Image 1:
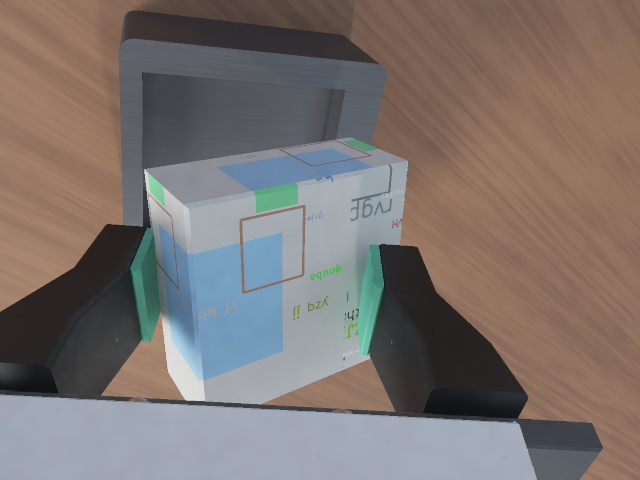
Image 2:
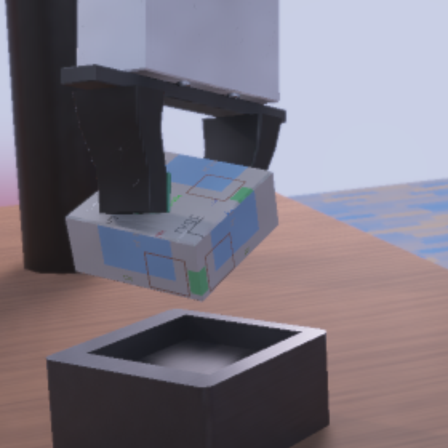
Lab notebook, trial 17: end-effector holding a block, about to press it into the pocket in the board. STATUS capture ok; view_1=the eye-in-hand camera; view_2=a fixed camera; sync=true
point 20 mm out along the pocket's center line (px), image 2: (193, 292)
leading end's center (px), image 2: (179, 249)

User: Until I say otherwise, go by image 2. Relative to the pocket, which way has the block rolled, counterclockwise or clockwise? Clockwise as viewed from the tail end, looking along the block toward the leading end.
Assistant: counterclockwise

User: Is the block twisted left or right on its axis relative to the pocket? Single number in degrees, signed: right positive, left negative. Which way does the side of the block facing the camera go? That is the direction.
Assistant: 5
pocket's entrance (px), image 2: (196, 342)
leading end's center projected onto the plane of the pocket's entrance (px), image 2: (185, 340)

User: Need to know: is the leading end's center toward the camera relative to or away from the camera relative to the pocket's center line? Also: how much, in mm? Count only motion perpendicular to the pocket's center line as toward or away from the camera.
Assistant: away, 3 mm

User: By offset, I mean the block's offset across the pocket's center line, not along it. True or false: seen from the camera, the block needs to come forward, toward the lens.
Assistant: True
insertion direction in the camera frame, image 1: [-0.26, -0.54, 0.80]

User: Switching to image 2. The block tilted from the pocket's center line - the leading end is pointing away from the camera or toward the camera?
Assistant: away

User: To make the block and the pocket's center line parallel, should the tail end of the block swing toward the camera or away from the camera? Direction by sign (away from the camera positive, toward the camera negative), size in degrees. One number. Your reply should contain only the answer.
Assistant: 19
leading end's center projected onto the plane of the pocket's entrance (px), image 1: (240, 189)
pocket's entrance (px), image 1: (240, 174)
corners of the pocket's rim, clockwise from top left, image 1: (142, 72), (345, 89), (315, 250), (143, 252)
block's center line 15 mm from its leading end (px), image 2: (174, 216)
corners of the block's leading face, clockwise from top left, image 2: (79, 272), (159, 202), (276, 227), (202, 301)
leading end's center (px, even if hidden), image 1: (259, 251)
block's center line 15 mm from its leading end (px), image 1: (286, 275)
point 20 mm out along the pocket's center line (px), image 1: (250, 204)

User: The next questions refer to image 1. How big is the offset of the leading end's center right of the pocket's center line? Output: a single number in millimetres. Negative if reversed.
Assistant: -2

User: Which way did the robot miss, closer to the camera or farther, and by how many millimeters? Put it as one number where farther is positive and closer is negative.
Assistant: +5 mm

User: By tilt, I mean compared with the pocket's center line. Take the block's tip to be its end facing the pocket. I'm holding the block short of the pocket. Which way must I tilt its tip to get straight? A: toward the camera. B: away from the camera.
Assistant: A

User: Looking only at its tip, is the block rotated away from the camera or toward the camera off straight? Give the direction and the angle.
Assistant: Away from the camera, 2°
